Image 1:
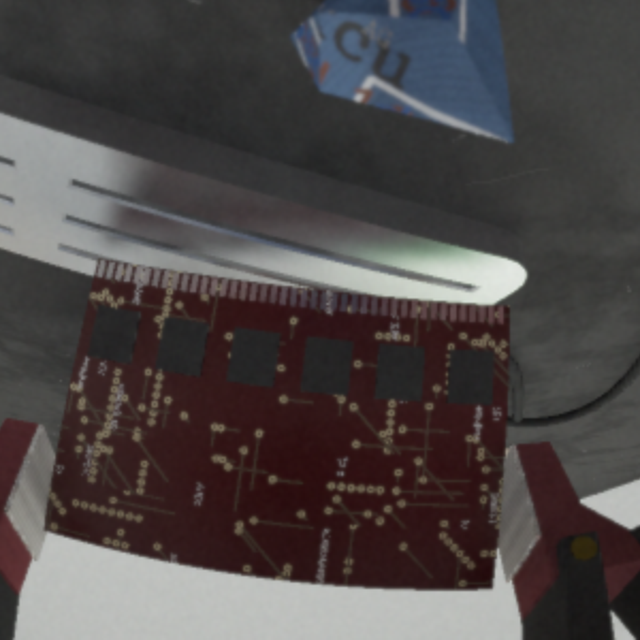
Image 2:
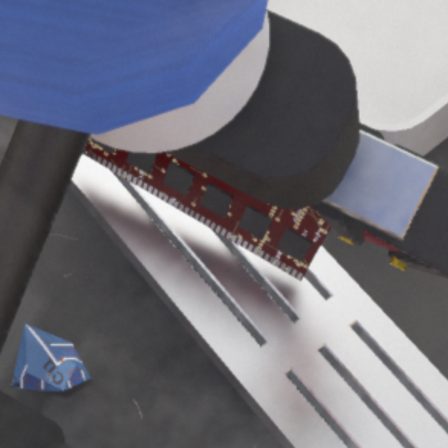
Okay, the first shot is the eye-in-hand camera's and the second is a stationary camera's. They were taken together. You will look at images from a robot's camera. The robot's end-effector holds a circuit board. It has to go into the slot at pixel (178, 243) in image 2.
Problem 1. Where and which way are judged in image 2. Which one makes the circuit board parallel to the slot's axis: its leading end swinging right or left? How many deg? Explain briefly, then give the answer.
Leading end at (187, 214)
20 mm back along its center line: (201, 177)
If it were straight, that would be at (194, 182)
The difference has a component of 6.8 px right
At about 3.15 px/mm, that's 6.8 / 3.15 = 2.2 mm
Its tail end leans asin(2.2 / 20) = 6° that way, so its leading end points left
Answer: right, 6 deg
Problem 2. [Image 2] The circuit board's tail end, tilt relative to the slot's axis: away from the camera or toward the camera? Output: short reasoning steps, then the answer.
Leading end at (187, 214)
20 mm back along its center line: (201, 177)
If it were straight, that would be at (194, 182)
The difference has a component of 6.9 px away from the camera
At about 2.64 px/mm, that's 6.9 / 2.64 = 2.6 mm
Its tail end leans asin(2.6 / 20) = 7° that way, so its leading end points toward the camera
Answer: away
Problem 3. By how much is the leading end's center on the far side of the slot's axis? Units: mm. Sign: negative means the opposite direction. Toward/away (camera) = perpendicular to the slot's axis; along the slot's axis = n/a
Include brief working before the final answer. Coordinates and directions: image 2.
Image 2: leading end at (187, 214), slot at (178, 243)
Image 1: leading end at (301, 288), slot at (293, 246)
Let g be the gap along the axis, d the offset away from image 2's camera, and s the offset to the right in image 2
s ≈ 1.0 mm
In image 2 it looks 10.1 mm out along the axis: 0.49 g + 0.87 d = 10.1
In image 1 it looks 8.2 mm out along the axis: 0.88 g + 0.44 d + 0.17 s = 8.2
Solving: g = 4.6 mm, d = 9.0 mm
Answer: 9.0
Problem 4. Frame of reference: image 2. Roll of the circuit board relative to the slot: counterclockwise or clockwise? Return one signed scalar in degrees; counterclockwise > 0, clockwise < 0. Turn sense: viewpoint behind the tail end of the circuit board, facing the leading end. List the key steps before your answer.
Across its leading end, its midline runs from (84, 154) to (296, 277)
Matched to the slot, that would run from (114, 131) to (268, 305)
So it's rolled about 22° counterclockwise
Answer: 22
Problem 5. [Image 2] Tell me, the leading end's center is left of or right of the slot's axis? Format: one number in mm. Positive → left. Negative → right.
-1.0
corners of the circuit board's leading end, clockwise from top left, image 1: (107, 259), (500, 304), (498, 306), (109, 261)
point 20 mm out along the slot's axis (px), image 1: (286, 345)
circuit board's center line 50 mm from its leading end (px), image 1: (269, 539)
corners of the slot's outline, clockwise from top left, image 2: (100, 157), (106, 154), (264, 338), (258, 342)
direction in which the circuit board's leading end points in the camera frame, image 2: [-0.16, 0.66, 0.73]
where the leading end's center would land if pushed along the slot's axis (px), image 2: (186, 221)
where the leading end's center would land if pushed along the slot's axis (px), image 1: (303, 267)
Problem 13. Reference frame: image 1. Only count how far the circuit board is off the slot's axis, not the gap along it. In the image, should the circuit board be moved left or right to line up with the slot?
Left
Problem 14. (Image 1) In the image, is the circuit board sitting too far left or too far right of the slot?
Right
